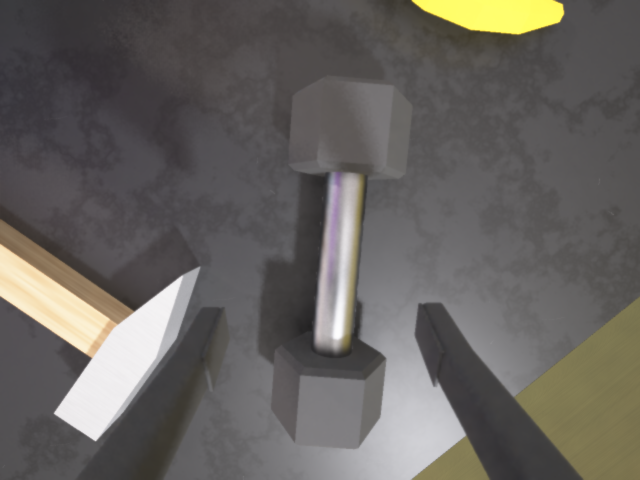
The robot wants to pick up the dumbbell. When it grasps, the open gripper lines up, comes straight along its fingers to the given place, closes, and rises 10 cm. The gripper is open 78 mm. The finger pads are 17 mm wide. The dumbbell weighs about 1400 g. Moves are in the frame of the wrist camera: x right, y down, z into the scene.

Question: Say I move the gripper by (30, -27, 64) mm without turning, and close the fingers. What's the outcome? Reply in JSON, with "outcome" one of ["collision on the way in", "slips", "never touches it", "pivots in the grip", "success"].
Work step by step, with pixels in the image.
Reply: Open fingertips: (306, 252) and (436, 249)
Their height above the table: 16 mm
Way in: clear.
The fingers overlap it by 28 mm from their tips.
Width at the pads: 24 mm
Once gripped, the pads press on it head-on.
Weight: about 1400 g
Center of mass: (338, 263)
The pads can hold that.
Answer: {"outcome": "success"}
